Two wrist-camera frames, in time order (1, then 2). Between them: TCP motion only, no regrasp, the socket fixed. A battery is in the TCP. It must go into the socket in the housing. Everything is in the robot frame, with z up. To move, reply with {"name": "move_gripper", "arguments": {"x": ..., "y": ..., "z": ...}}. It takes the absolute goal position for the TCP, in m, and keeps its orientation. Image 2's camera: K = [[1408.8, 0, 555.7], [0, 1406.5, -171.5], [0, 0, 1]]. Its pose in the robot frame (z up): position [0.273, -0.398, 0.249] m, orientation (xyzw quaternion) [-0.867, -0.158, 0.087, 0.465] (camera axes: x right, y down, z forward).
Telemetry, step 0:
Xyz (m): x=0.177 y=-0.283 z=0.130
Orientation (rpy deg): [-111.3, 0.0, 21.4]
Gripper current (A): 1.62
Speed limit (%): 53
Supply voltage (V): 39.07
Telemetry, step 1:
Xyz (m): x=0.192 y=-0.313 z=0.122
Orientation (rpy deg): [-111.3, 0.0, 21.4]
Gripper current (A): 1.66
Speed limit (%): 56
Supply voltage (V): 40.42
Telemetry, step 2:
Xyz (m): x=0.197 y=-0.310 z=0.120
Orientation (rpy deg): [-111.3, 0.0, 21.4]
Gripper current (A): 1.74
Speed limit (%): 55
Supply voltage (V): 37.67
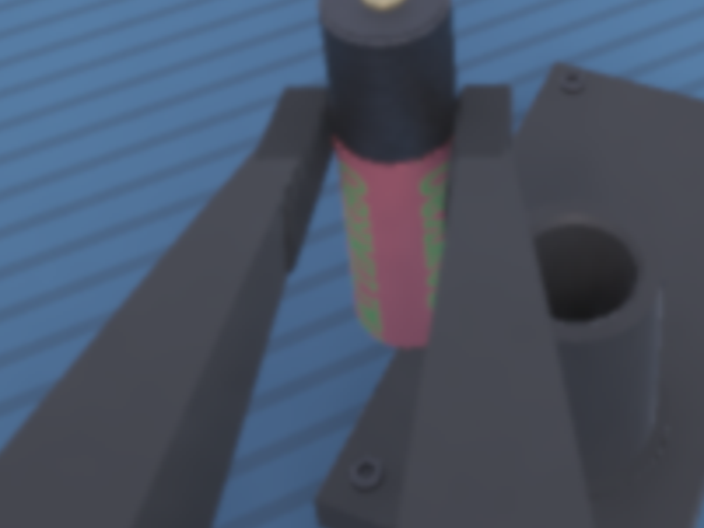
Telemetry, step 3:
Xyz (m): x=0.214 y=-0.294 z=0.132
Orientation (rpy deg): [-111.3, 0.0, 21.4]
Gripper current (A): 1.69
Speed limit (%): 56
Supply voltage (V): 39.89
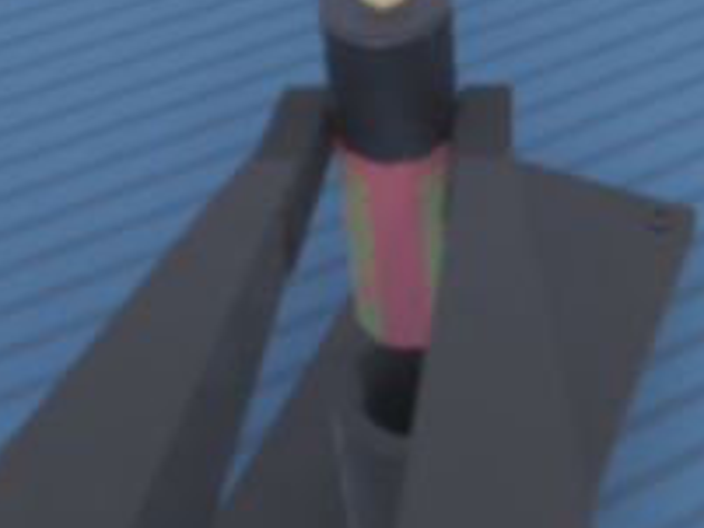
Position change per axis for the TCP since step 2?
x=0.017 y=0.016 z=0.012
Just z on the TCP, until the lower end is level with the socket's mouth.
{"name": "move_gripper", "arguments": {"x": 0.214, "y": -0.294, "z": 0.116}}
